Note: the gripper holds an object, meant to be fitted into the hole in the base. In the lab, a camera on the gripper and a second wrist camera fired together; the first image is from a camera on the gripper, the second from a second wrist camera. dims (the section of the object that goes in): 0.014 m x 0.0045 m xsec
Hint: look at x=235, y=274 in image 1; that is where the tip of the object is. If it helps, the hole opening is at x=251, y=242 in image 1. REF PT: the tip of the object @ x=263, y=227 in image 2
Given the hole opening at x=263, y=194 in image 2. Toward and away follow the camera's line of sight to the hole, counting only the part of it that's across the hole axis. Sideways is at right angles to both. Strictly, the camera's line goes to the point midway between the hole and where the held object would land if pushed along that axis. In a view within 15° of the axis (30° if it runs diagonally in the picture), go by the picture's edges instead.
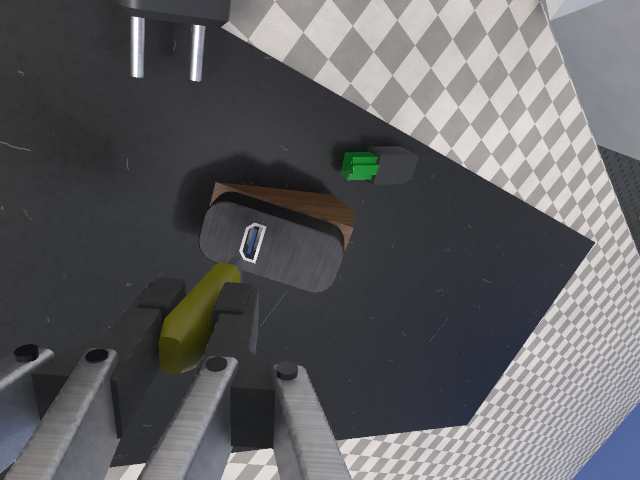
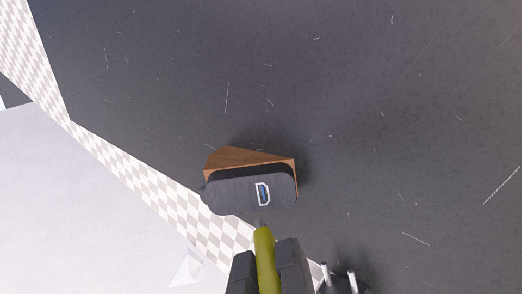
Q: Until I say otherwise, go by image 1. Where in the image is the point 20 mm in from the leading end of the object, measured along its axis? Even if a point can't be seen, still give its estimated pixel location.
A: x=214, y=301

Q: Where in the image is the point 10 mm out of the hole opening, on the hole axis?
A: x=246, y=252

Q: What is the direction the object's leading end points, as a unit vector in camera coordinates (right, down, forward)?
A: [0.17, -0.34, 0.93]

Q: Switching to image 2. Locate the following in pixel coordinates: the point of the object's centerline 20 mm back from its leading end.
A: x=267, y=254

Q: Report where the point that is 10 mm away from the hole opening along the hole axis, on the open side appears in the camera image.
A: x=263, y=203

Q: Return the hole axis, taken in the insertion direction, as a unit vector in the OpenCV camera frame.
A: [0.01, -0.42, 0.91]

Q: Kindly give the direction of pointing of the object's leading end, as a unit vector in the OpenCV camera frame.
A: [-0.10, -0.39, 0.91]

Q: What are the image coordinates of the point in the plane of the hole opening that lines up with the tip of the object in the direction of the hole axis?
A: x=263, y=195

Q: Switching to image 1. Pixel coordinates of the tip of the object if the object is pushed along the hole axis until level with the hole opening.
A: x=252, y=240

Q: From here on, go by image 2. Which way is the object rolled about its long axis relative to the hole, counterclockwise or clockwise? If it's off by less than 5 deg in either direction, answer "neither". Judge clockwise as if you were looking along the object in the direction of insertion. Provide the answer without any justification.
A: Counterclockwise

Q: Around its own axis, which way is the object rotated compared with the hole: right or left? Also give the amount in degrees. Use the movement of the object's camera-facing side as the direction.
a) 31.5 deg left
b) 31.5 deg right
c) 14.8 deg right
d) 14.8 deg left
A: d

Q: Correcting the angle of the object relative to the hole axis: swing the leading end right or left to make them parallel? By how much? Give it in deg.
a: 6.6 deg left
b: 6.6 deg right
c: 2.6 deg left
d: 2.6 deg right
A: b

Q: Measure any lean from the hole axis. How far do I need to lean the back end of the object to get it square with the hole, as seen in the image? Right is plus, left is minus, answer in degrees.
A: -6.6°
